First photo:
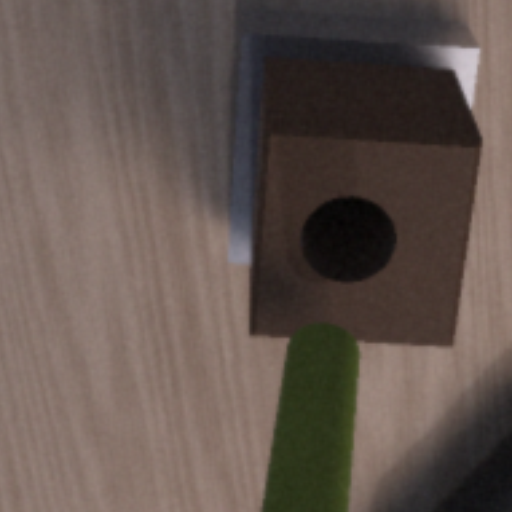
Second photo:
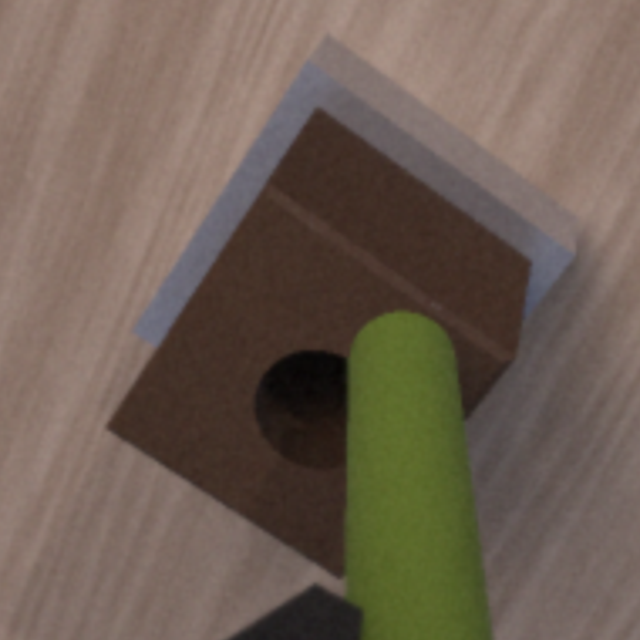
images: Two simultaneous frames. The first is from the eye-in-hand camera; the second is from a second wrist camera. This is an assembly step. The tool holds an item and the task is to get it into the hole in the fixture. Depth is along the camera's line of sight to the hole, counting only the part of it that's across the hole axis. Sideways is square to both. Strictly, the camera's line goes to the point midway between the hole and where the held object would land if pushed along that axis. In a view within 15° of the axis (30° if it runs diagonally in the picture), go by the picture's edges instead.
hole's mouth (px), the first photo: [348, 240]
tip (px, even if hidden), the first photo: [323, 350]
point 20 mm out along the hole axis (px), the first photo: [358, 317]
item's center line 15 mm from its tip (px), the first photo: [314, 427]
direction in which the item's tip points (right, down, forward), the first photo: [0.09, -0.48, 0.88]
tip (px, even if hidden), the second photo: [402, 360]
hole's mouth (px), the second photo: [318, 410]
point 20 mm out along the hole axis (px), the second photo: [279, 507]
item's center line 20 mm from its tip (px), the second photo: [407, 453]
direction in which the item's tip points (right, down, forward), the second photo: [-0.06, -0.48, 0.88]
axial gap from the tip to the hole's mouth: 7 mm
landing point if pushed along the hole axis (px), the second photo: [412, 329]
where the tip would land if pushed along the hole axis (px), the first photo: [321, 321]

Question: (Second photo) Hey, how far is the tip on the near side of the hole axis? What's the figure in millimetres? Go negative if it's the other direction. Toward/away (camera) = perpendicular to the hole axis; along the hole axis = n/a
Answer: 11

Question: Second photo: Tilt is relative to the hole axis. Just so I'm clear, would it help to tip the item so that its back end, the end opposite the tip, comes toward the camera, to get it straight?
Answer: No

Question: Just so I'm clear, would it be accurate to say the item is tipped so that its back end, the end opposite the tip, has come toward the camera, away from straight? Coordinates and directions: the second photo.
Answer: Yes

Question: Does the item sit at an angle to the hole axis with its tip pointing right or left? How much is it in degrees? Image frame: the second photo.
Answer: left, 7.1°

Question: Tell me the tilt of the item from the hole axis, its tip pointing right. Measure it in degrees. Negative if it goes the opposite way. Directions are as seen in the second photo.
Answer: -7.1

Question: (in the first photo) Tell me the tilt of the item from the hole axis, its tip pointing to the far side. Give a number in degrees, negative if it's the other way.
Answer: -4.7

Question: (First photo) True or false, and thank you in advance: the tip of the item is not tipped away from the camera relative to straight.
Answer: True

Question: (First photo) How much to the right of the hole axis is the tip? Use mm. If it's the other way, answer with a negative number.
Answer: -5

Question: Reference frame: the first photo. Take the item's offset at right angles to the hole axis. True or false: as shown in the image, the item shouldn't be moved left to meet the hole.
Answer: True

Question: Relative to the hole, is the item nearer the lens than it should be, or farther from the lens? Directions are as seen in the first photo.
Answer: Farther

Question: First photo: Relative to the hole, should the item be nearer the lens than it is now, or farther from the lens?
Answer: Nearer
